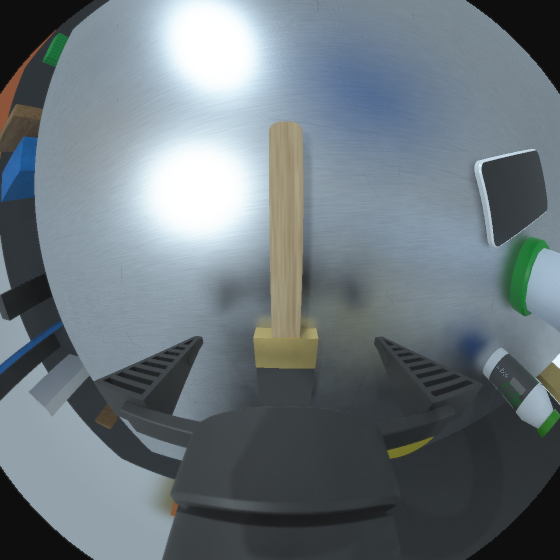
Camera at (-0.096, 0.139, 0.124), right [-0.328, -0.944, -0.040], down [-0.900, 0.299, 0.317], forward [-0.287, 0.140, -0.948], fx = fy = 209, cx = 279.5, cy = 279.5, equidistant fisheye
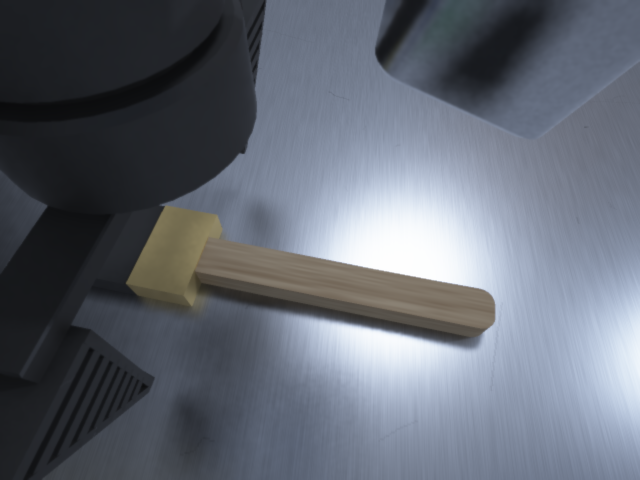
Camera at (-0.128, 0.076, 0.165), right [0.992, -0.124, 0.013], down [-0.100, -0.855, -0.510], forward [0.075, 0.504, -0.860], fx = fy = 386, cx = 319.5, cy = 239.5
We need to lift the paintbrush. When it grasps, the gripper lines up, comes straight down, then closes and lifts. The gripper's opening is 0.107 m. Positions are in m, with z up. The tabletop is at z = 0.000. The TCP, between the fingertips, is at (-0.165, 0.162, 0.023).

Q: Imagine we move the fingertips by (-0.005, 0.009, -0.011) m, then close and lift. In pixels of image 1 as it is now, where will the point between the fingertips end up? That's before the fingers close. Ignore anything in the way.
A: (278, 343)

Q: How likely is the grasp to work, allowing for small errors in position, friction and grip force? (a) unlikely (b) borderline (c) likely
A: b
